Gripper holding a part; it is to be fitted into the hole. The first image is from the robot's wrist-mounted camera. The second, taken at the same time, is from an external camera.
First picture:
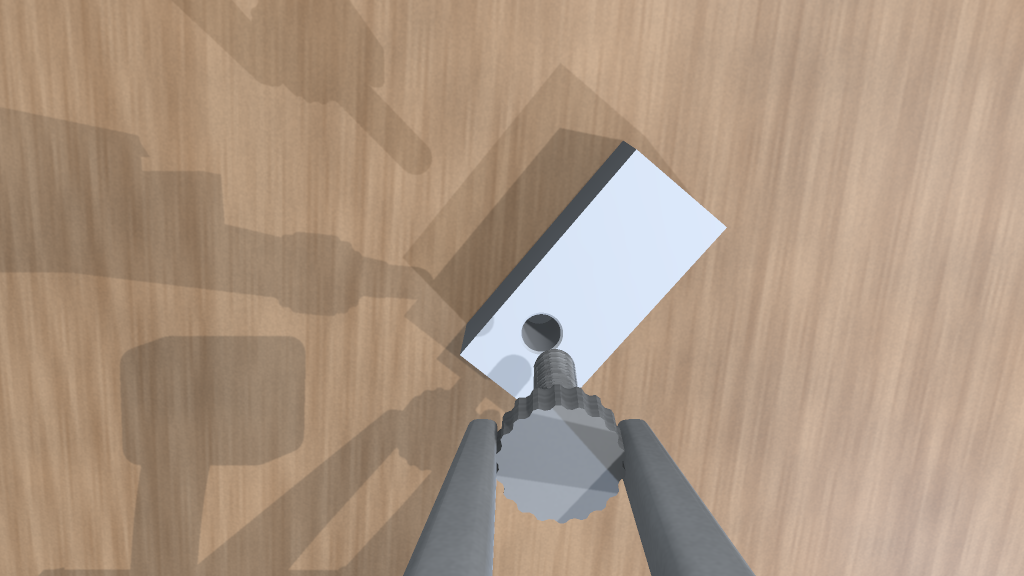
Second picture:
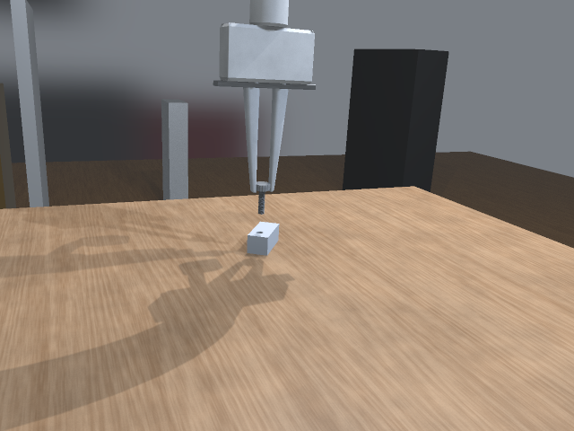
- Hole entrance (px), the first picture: (541, 333)
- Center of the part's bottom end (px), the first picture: (554, 367)
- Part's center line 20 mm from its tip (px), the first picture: (557, 412)
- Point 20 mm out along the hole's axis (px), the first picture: (543, 365)
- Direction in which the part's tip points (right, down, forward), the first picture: [0.03, -0.29, 0.96]
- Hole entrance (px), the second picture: (259, 232)
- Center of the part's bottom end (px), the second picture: (261, 213)
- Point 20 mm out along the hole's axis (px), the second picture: (259, 216)
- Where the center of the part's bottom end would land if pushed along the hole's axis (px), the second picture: (260, 231)
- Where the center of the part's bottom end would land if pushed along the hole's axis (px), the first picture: (550, 329)
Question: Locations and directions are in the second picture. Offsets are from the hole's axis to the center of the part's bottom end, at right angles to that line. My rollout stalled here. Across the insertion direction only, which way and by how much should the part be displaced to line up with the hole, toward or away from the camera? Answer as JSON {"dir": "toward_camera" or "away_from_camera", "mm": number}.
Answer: {"dir": "toward_camera", "mm": 1.7}
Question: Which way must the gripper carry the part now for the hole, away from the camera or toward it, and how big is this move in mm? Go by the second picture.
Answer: Toward the camera, 1.7 mm.
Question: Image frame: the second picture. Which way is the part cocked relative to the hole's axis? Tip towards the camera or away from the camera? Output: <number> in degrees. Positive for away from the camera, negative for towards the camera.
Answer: 2
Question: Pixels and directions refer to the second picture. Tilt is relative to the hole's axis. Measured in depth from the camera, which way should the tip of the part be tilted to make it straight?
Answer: Toward the camera
